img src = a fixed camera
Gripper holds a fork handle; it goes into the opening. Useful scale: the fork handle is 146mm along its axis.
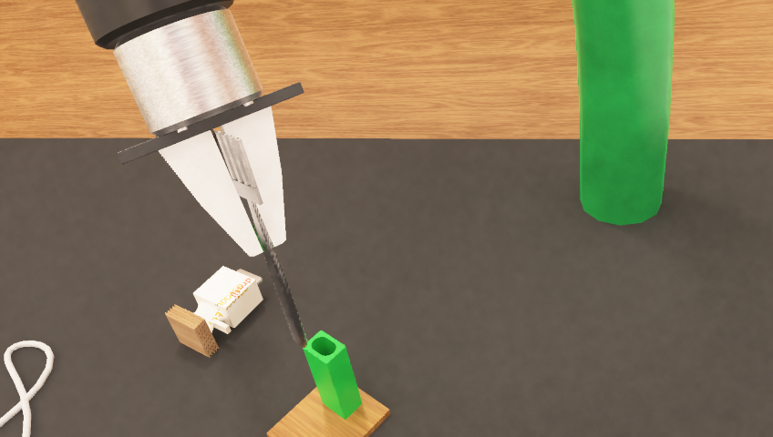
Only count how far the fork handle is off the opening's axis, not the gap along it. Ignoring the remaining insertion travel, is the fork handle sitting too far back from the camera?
No.
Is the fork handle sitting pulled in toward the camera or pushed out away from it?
Pulled in toward the camera, 10.4 mm.
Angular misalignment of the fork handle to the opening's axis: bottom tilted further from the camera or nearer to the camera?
Nearer
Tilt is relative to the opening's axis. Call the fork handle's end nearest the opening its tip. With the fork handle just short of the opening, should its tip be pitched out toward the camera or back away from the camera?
Back away from the camera
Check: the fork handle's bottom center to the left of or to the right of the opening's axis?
Left
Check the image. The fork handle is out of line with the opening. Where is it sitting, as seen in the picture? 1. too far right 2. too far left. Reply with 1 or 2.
2
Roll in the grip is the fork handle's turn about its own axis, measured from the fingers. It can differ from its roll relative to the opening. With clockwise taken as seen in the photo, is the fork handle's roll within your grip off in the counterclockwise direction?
Yes
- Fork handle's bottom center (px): (302, 344)
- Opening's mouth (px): (323, 346)
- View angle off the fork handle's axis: 46°
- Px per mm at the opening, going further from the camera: 1.2
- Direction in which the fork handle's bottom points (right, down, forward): [0.17, 0.79, 0.58]
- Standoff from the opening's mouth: 18.9 mm
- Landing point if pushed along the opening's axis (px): (309, 364)
